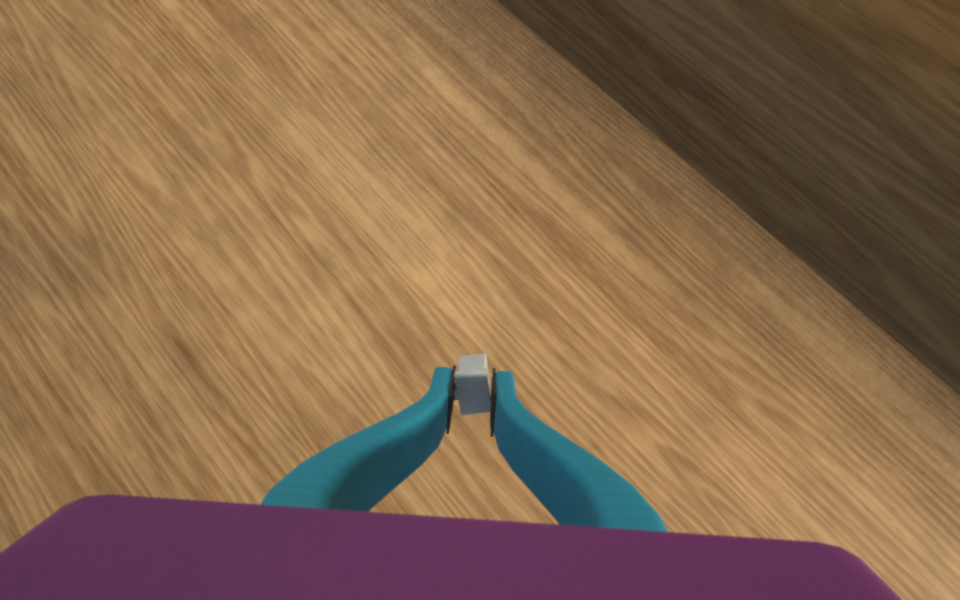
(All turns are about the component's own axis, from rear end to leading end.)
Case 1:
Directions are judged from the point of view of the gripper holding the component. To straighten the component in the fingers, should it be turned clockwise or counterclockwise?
Clockwise
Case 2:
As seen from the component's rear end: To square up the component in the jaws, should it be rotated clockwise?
Yes
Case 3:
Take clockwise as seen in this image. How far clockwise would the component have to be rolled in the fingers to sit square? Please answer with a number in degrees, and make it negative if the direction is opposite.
11.6
